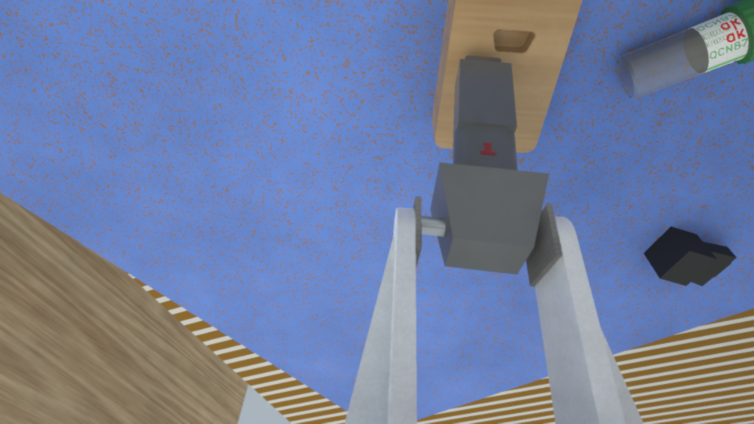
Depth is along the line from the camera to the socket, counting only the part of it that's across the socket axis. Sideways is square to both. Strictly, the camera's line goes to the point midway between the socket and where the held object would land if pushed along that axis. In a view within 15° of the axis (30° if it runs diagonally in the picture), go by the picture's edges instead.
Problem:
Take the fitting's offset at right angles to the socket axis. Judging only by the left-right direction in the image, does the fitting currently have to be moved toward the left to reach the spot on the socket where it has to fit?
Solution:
No

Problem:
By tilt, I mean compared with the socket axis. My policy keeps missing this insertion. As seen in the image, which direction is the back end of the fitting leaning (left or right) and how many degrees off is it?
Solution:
Left, 14 degrees

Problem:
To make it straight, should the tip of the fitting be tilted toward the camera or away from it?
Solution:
The tip should be tilted 10° away from the camera.
